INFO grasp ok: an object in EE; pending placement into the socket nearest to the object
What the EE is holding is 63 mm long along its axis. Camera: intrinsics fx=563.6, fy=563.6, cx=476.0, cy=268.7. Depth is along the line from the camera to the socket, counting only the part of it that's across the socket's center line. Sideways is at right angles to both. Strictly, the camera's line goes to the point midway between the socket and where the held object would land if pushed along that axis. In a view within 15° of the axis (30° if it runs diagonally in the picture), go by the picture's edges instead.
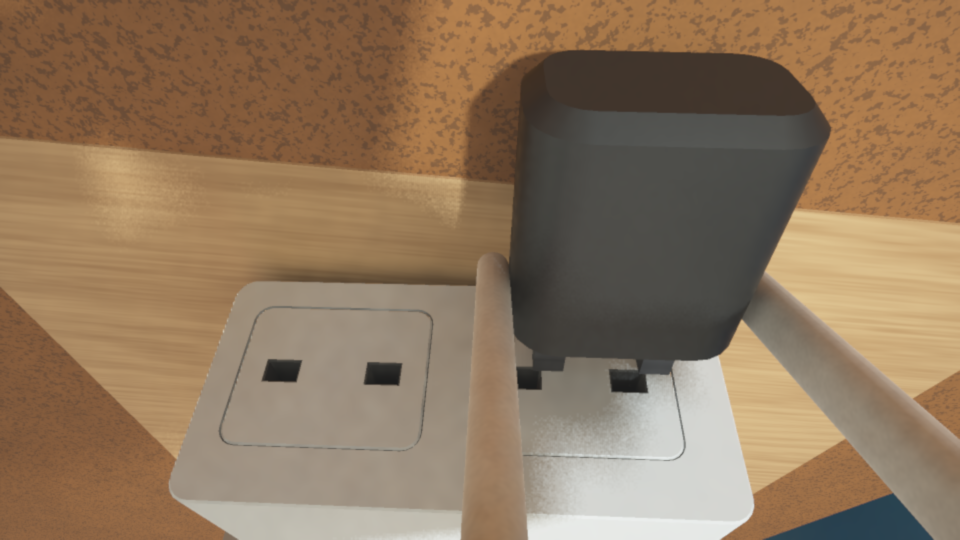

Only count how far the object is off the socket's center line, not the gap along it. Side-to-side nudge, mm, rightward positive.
-3.9 mm
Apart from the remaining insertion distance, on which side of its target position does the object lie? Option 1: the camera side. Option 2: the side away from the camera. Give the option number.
2
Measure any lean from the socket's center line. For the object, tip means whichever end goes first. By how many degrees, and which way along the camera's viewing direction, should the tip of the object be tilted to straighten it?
10° away from the camera
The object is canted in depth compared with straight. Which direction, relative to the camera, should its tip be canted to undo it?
Away from the camera
